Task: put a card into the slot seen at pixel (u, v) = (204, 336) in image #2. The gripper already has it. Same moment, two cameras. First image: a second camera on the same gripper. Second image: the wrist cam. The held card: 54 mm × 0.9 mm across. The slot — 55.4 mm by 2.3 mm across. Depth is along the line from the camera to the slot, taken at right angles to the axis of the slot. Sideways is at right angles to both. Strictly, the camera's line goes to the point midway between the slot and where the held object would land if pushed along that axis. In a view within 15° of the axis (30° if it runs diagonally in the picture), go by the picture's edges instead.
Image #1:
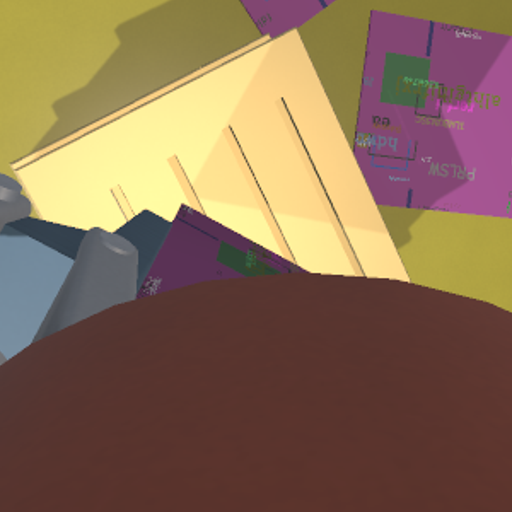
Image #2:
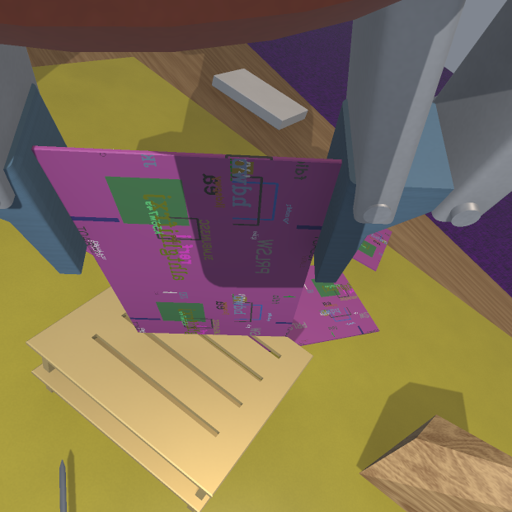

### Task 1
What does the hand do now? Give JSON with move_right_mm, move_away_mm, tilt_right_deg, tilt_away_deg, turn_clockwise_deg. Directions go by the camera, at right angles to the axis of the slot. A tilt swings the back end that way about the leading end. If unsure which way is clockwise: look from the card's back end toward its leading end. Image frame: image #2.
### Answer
{"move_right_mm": -2.9, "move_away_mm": 4.3, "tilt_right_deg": 11, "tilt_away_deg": 19, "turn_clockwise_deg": 35}

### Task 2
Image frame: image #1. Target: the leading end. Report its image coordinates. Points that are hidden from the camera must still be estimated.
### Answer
(288, 262)

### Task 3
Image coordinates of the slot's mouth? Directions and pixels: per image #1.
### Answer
(277, 233)

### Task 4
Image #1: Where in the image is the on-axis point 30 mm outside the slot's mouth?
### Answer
(329, 255)

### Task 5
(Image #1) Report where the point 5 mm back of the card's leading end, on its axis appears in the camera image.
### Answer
(288, 268)

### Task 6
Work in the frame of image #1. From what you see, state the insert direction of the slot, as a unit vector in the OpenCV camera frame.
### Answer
[-0.34, -0.08, 0.94]

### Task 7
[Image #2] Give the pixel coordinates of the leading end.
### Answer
(213, 333)

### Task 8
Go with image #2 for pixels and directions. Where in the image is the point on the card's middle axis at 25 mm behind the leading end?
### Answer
(209, 304)

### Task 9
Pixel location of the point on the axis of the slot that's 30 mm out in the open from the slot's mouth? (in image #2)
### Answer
(223, 284)

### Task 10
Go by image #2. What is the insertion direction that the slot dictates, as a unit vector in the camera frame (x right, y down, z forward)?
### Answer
[-0.30, 0.61, 0.74]

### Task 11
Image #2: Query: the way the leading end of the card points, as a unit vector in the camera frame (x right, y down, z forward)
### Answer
[-0.05, 0.40, 0.91]

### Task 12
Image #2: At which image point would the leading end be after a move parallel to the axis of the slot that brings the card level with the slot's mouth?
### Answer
(208, 347)

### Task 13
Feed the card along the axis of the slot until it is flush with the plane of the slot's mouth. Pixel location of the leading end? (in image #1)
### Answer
(274, 255)

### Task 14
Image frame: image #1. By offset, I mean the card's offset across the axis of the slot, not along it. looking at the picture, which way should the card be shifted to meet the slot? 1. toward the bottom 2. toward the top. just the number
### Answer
2

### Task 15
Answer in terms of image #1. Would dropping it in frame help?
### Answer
No

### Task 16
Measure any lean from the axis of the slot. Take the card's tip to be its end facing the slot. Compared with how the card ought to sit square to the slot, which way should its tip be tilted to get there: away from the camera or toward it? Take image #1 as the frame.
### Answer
Toward it
